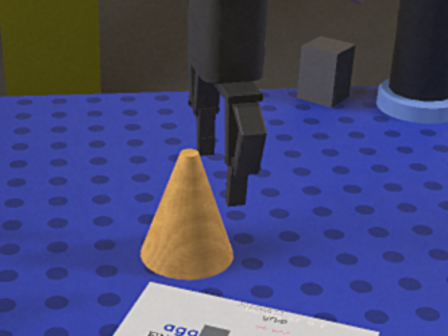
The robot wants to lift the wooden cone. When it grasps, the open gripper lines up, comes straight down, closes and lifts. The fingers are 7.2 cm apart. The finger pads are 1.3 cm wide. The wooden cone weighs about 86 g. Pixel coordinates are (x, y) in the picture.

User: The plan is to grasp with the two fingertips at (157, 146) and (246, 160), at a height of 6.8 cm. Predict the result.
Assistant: The fingers miss it, and close on air.
